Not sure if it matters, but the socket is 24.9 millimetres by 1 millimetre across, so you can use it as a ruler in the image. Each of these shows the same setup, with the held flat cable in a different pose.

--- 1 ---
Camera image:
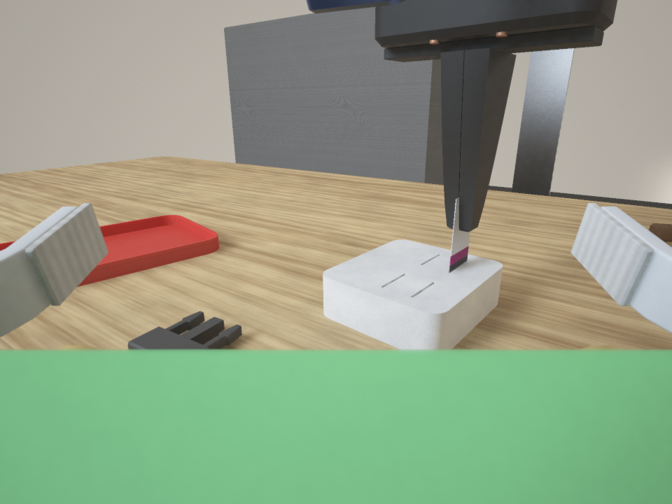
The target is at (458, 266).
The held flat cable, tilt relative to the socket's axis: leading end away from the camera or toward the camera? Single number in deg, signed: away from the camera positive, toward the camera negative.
0.0
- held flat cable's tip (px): (458, 266)

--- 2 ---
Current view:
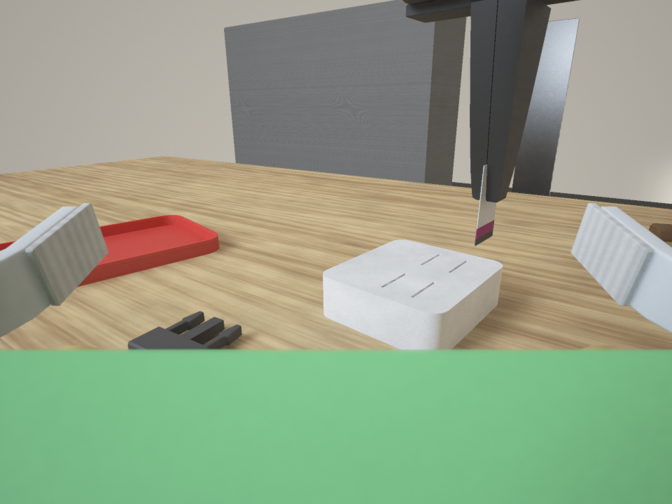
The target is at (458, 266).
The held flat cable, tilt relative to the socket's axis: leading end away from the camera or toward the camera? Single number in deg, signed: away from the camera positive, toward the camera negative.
0.0
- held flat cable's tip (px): (483, 240)

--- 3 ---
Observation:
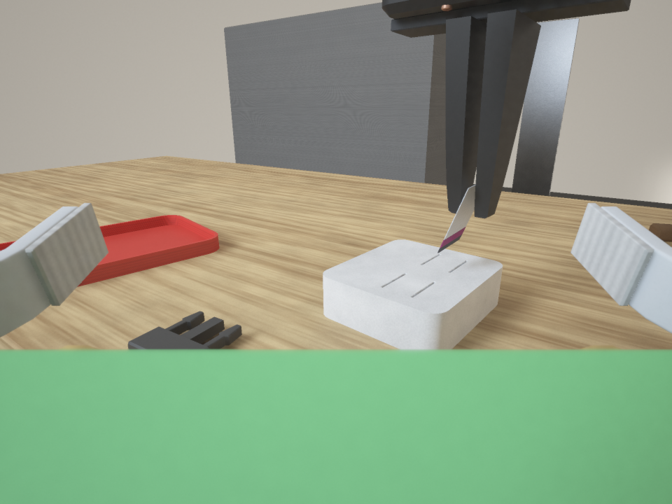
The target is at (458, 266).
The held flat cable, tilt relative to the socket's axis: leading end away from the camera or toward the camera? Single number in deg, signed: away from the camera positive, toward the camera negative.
16.2
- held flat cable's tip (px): (448, 245)

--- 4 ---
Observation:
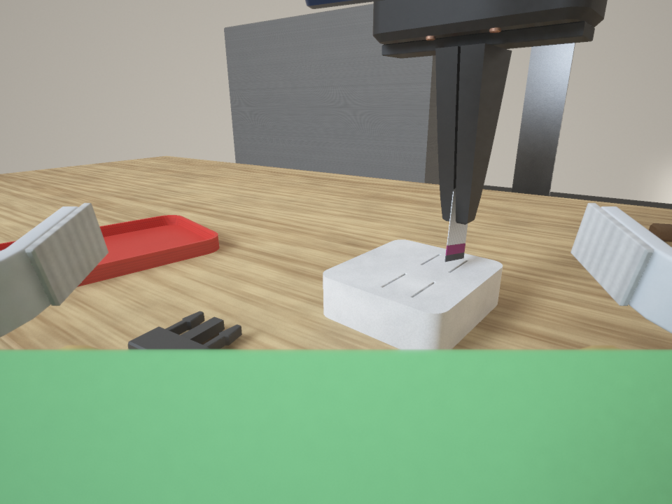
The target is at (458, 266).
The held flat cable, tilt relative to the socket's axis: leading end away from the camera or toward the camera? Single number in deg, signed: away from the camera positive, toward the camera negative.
-11.2
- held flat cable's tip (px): (454, 260)
